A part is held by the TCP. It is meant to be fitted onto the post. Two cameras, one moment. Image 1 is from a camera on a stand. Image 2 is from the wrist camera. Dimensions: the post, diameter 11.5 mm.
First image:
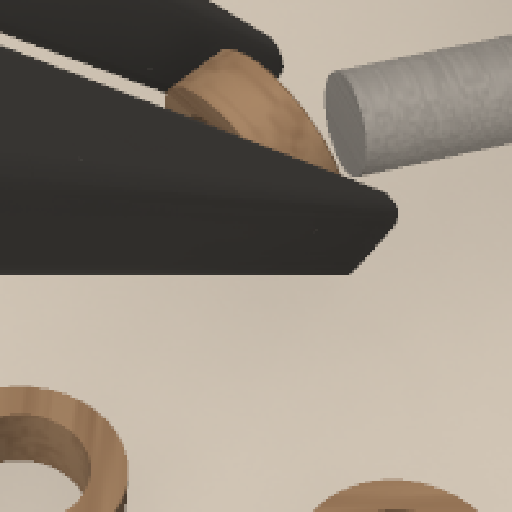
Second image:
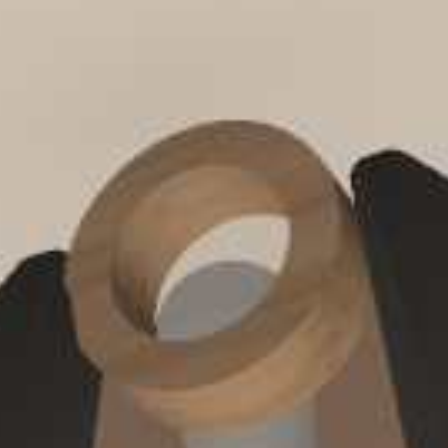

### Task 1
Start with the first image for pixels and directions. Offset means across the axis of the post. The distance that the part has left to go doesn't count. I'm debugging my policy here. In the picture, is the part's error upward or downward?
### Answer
Upward
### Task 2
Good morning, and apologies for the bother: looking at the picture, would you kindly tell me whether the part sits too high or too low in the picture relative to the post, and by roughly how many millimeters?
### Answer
Too high, by 0.8 mm
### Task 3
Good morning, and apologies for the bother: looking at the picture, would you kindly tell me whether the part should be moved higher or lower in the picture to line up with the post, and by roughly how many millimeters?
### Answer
Lower, by 0.8 mm
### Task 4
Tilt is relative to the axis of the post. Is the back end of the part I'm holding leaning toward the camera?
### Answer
Yes.
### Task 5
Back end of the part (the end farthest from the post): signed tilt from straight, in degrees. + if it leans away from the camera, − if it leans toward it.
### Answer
-1.6°
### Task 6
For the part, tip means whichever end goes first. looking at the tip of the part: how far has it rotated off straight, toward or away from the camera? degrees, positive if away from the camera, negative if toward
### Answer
+1.6°
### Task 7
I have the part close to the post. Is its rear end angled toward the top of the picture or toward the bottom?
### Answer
Bottom
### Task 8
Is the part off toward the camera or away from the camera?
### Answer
away from the camera
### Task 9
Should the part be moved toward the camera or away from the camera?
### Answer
toward the camera
